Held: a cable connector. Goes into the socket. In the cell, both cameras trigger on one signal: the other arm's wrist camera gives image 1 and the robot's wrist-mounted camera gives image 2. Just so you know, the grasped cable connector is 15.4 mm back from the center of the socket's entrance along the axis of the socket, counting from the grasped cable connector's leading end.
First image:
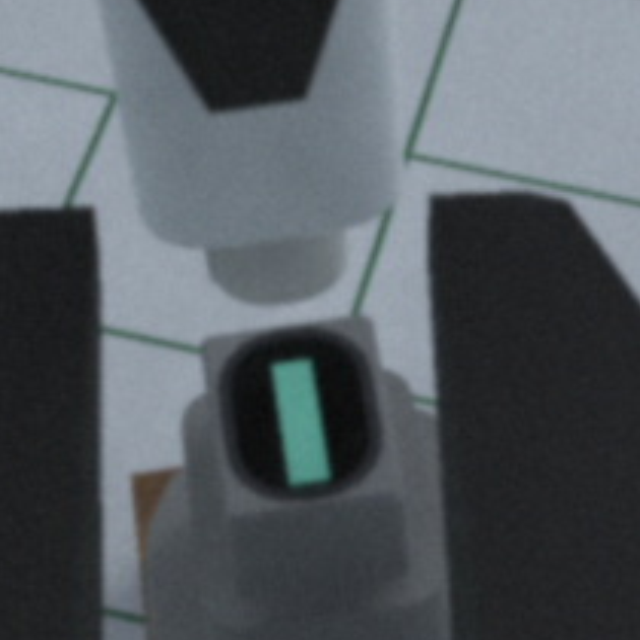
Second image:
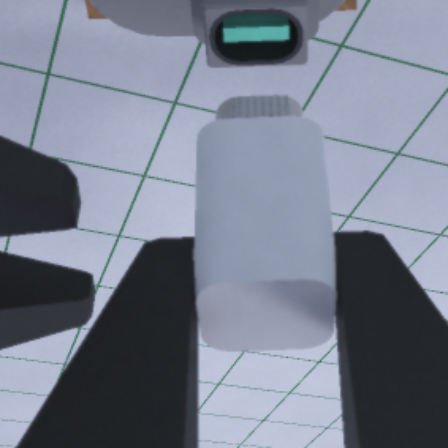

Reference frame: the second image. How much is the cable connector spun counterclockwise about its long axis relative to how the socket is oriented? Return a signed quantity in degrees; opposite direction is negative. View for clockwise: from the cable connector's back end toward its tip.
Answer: 0
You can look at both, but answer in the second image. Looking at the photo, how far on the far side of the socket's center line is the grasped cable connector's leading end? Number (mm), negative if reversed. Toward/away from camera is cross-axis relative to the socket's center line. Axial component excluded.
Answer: -0.1
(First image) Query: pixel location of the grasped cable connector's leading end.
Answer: [274, 229]
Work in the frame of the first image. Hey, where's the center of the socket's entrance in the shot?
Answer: [299, 412]
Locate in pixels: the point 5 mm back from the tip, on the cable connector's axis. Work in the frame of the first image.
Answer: [266, 162]
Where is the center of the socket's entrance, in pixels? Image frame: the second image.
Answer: [256, 37]
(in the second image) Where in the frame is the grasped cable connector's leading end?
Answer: [259, 116]
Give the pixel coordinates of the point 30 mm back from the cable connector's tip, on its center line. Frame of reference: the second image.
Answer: [266, 313]
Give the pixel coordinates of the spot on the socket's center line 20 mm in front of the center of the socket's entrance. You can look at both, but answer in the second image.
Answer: [260, 143]
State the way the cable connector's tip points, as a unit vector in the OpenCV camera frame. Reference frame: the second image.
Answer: [-0.03, -0.81, 0.58]
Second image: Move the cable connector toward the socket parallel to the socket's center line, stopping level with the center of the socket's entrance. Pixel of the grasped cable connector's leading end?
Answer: [256, 37]
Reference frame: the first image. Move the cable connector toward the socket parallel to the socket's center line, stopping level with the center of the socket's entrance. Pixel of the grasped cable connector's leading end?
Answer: [298, 411]
